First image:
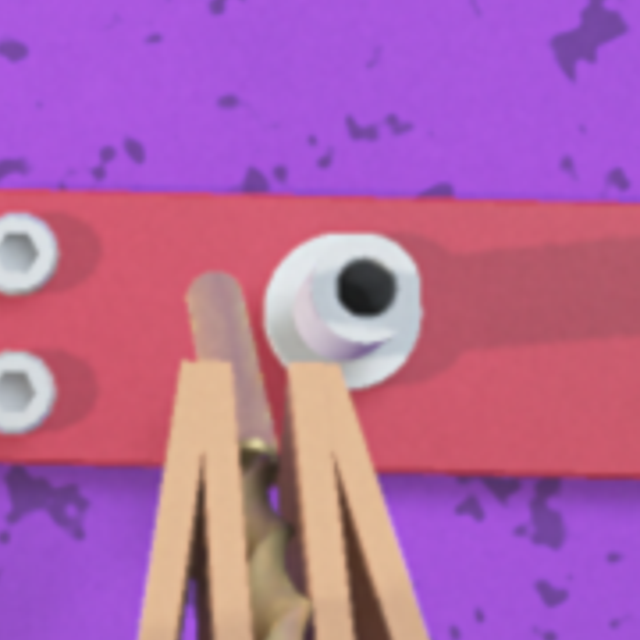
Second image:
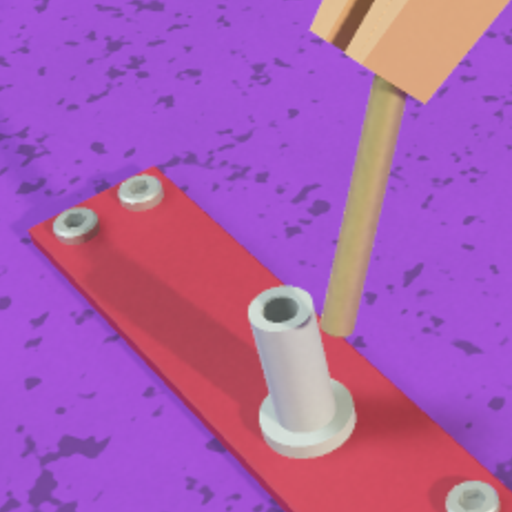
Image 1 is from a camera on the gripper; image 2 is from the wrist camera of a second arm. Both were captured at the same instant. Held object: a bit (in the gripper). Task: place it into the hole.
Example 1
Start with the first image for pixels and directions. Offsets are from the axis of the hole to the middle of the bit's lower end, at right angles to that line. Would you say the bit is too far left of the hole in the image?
Yes
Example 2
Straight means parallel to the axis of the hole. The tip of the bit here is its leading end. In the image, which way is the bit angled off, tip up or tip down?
Tip up
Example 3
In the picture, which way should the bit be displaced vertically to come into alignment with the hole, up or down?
Up
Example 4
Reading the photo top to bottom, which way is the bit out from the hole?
Toward the bottom
